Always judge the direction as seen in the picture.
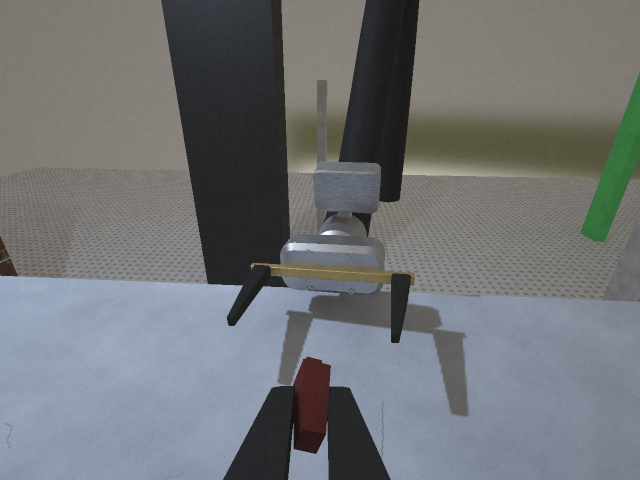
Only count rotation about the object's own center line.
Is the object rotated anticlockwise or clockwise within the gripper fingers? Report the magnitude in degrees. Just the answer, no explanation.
clockwise, 18.2°
